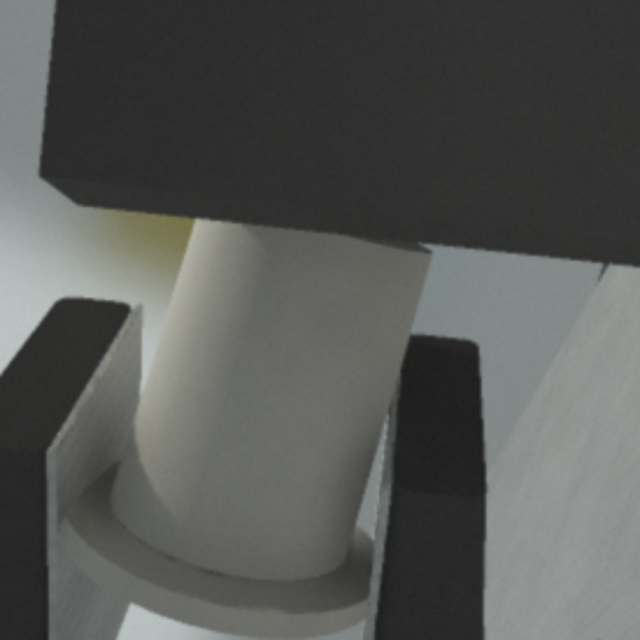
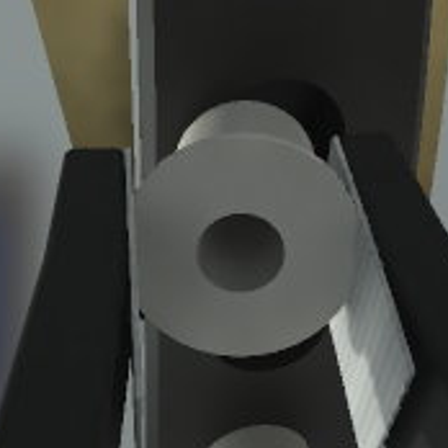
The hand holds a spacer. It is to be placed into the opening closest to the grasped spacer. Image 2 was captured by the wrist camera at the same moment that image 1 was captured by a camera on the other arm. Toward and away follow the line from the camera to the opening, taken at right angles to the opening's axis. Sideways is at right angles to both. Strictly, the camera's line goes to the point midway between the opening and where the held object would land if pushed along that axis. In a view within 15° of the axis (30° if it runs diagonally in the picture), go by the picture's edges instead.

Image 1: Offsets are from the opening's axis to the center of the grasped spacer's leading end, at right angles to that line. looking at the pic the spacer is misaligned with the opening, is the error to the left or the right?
to the left
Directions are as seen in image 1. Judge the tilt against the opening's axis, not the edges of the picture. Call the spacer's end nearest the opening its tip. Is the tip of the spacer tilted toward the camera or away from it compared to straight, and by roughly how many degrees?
Away from the camera, 7°
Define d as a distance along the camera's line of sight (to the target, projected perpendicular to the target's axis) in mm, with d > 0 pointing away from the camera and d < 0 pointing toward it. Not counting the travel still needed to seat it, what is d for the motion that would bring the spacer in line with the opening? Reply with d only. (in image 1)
-2
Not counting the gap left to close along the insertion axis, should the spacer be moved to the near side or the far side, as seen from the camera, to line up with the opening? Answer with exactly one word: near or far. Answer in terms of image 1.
near
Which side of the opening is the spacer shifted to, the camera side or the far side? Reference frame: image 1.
The far side, 2 mm.
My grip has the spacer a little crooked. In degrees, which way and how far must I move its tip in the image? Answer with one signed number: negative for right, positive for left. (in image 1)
10°
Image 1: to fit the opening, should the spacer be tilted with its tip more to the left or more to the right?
left
